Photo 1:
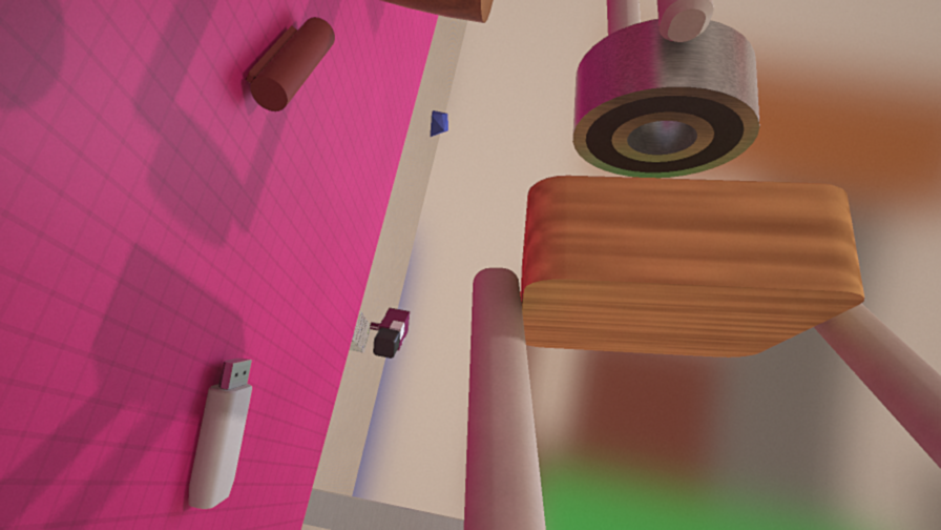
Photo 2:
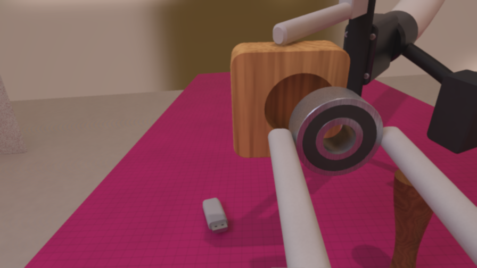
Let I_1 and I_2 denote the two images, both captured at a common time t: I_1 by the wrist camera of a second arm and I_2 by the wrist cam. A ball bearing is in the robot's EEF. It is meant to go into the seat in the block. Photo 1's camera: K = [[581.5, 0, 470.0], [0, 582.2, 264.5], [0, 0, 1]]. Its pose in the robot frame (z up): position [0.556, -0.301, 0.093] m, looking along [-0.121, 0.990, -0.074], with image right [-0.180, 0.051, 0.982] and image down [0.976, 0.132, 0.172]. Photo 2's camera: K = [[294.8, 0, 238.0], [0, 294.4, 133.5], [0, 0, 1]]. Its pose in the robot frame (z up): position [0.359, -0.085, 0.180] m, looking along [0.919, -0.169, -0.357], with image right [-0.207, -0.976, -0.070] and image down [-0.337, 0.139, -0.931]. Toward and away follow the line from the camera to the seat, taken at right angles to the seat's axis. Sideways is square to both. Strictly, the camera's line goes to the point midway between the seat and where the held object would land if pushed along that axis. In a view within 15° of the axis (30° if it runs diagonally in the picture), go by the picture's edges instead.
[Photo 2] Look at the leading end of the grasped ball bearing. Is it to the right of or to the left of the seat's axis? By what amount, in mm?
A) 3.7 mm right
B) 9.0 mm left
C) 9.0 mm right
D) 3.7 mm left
C

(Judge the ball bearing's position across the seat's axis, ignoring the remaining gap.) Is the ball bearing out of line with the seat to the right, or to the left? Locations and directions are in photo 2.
right

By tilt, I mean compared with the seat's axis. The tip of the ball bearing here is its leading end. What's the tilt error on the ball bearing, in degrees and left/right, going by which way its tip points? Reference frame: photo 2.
3° left

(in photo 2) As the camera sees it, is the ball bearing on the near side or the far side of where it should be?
the far side
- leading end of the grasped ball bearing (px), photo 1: (661, 138)
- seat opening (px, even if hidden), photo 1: (661, 226)
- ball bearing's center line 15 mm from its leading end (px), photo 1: (661, 86)
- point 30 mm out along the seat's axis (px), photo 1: (656, 125)
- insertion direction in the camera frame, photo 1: [-0.07, 0.94, -0.34]
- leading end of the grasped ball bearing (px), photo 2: (327, 124)
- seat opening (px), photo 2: (300, 108)
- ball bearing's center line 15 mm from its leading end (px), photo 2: (337, 136)
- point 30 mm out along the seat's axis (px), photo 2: (311, 131)
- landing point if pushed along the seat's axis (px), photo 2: (319, 111)
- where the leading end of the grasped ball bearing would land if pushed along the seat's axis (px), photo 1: (665, 206)

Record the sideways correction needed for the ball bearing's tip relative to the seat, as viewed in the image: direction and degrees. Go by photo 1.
Right, 2°

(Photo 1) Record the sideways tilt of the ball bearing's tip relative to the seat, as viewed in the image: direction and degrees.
Left, 2°
